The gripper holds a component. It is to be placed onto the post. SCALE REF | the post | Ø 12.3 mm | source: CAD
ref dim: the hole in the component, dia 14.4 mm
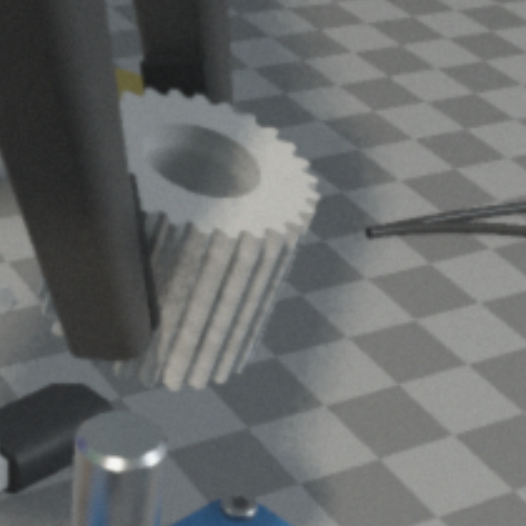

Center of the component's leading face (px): (149, 310)
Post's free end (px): (122, 434)
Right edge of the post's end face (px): (161, 437)
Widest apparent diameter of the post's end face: 78 px
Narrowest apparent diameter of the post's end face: 48 px
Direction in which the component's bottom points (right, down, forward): [-0.28, 0.71, 0.65]
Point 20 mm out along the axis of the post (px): (131, 308)
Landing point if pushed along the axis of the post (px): (139, 422)
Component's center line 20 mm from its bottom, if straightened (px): (161, 169)
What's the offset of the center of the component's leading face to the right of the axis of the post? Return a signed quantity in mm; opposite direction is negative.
2
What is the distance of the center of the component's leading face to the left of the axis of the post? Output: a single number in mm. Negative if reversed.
-2
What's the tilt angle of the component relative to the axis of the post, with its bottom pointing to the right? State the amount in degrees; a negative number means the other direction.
-11
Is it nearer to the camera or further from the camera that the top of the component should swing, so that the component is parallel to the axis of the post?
Further
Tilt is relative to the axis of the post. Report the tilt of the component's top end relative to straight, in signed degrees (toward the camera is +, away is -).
+6°
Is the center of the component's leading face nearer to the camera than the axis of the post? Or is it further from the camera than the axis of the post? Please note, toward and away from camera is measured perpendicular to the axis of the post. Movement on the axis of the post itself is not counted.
Further
